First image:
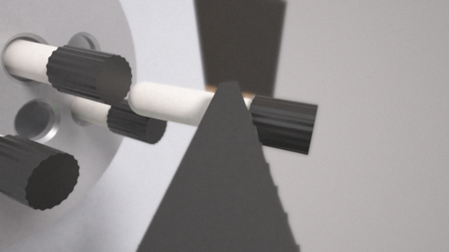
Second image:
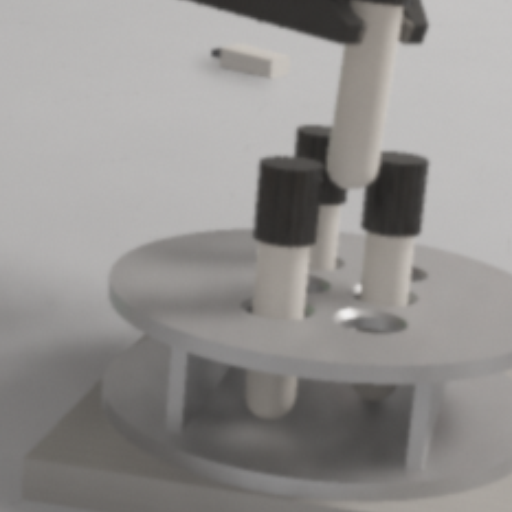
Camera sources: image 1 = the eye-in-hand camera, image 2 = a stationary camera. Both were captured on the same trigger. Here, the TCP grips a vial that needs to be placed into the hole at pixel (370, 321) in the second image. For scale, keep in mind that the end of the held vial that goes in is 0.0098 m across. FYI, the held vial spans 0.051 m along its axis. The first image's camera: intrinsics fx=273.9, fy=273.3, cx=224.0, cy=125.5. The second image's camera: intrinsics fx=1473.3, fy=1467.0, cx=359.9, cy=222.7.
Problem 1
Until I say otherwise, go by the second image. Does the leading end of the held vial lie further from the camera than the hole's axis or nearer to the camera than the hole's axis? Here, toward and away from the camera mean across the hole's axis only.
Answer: further
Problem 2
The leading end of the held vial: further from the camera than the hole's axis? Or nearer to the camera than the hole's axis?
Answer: further
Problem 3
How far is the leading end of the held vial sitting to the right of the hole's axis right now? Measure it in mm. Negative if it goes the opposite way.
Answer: -6.8
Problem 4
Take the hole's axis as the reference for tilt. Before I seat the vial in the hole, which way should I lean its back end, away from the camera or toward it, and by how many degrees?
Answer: Away from the camera, by 2 degrees.
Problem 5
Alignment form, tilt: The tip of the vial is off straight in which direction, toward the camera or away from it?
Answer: The tip is off straight by 2° away from the camera.
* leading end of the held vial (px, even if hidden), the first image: (131, 96)
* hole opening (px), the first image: (84, 54)
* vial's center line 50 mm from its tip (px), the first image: (307, 129)
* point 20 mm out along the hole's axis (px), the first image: (134, 65)
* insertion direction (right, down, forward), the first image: [-0.92, -0.24, 0.30]
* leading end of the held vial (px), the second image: (349, 188)
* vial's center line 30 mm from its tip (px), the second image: (372, 34)
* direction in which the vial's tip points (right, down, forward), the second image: [-0.15, 0.95, 0.27]
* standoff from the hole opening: 23.9 mm
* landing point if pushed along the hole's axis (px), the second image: (336, 306)
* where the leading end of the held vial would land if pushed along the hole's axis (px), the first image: (70, 80)
